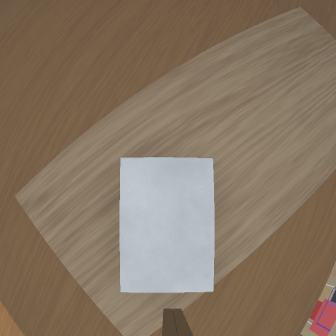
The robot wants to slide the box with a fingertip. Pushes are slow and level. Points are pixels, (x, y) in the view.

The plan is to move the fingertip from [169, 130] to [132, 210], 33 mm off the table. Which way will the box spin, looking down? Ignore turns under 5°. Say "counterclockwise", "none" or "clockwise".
counterclockwise
